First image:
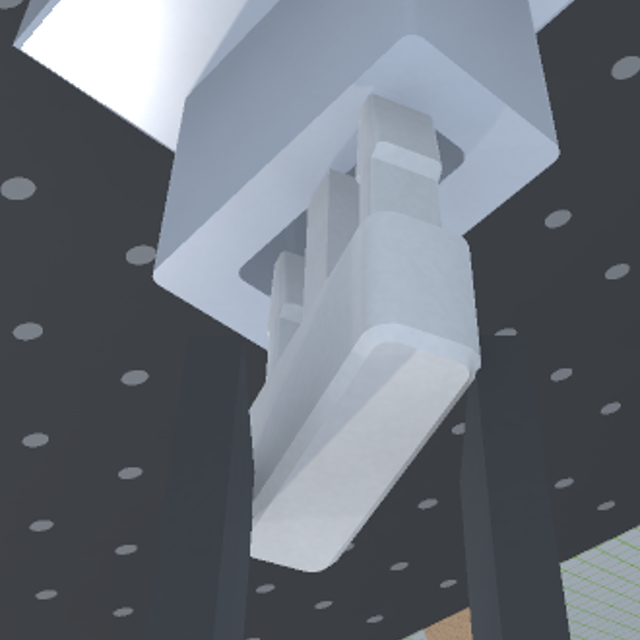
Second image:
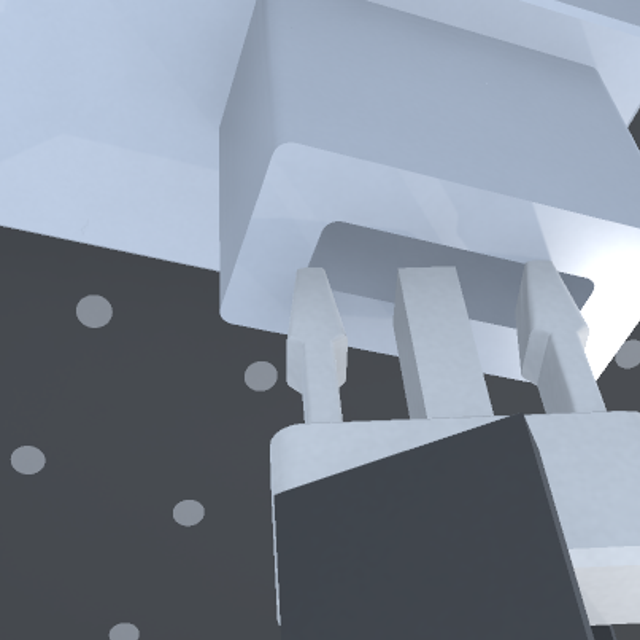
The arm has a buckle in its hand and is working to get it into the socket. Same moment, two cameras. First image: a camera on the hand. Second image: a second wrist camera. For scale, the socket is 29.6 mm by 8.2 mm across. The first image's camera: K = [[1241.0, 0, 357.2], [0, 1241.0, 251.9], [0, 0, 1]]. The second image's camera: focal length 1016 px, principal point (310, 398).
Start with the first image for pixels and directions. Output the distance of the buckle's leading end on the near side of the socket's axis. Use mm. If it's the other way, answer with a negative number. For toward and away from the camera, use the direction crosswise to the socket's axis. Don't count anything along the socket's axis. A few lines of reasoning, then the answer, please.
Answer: The first image: leading end at (349, 196), socket at (347, 217)
The second image: leading end at (422, 292), socket at (452, 282)
Let g be the gap along the axis, d the offset away from the first image's camera, and s the offset to the right in the first image
s ≈ 0.2 mm
In the first image it looks -2.3 mm out along the axis: 0.64 g + 0.77 d = -2.3
In the second image it looks -3.1 mm across the axis (right is positive): 0.99 d - 0.12 s = -3.1
Solving: g = 0.1 mm, d = -3.1 mm
Answer: 3.1

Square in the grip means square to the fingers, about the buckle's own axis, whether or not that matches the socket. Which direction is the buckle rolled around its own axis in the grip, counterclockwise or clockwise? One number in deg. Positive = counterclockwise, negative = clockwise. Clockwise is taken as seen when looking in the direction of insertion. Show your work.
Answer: Across its leading end, its midline runs from (318, 185) to (380, 207)
Square in the fingers, that would run from (315, 196) to (383, 196)
So it's rolled about 25° clockwise
Answer: -25

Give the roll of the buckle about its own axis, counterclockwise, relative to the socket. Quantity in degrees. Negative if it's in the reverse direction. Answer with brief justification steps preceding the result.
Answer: Across its leading end, its midline runs from (318, 185) to (380, 207)
Matched to the socket, that would run from (324, 178) to (374, 213)
So it's rolled about 17° counterclockwise
Answer: 17
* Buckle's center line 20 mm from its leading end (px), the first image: (348, 328)
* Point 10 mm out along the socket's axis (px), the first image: (346, 280)
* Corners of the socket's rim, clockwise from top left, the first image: (233, 274), (413, 112), (471, 156), (289, 309)
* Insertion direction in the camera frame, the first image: [0.00, -0.66, 0.75]
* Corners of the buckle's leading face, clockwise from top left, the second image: (296, 268), (553, 260), (541, 314), (296, 323)
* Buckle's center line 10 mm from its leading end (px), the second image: (437, 360)
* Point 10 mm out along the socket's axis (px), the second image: (469, 350)
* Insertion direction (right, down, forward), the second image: [-0.06, -0.72, 0.69]
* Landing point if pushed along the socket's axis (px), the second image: (422, 291)
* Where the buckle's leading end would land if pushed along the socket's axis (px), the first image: (349, 195)
